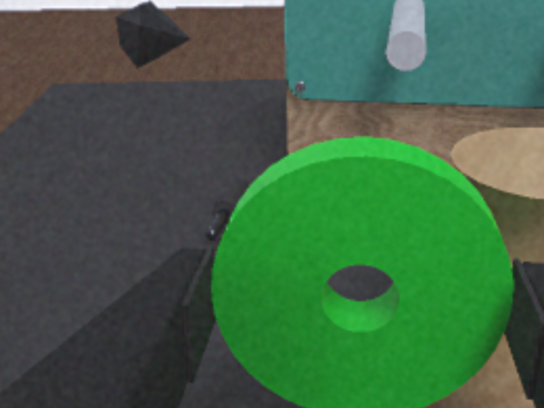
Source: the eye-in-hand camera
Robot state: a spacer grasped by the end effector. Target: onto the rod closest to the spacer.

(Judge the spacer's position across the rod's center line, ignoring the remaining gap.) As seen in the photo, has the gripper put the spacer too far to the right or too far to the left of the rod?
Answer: It has put it too far to the left.
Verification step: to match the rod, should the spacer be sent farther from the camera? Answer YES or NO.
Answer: NO
